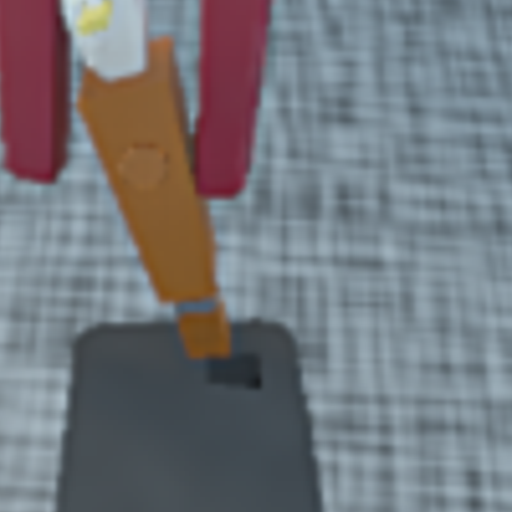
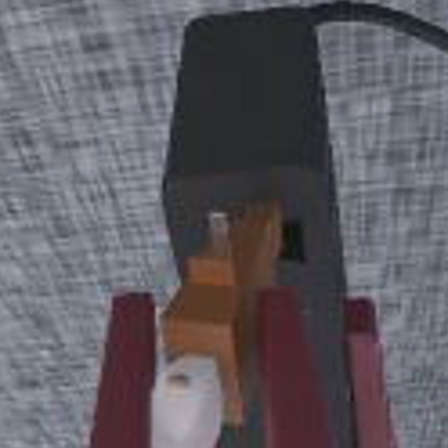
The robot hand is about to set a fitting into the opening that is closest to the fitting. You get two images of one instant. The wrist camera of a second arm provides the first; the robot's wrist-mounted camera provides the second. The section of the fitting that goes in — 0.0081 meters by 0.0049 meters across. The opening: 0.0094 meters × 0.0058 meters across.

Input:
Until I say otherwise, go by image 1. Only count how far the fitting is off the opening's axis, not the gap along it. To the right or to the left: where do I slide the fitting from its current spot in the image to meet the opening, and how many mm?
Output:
To the right, 2.6 mm

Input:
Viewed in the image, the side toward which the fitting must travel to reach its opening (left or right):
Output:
Right

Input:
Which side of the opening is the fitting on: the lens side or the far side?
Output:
the far side

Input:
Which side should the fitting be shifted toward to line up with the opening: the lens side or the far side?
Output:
the lens side

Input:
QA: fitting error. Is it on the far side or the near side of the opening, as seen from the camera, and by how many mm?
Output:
Far side, 5.3 mm

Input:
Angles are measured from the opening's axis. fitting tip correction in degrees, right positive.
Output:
-14
